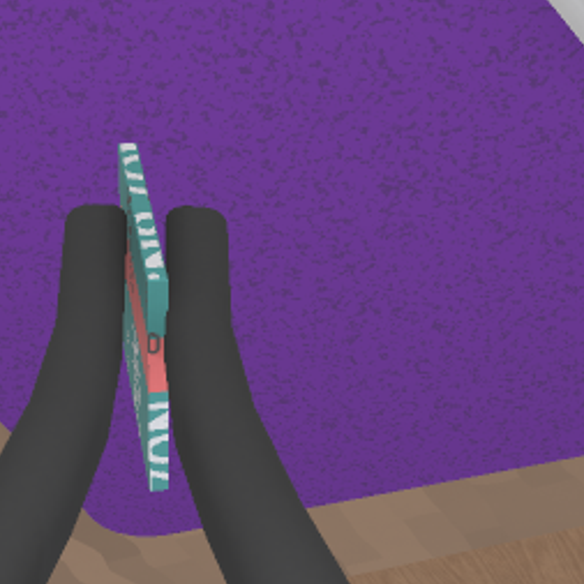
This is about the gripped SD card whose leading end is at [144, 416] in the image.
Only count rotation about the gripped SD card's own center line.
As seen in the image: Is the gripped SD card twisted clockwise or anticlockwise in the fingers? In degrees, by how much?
anticlockwise, 9°
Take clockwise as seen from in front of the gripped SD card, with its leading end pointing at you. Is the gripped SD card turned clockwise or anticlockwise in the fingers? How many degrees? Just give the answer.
clockwise, 9°
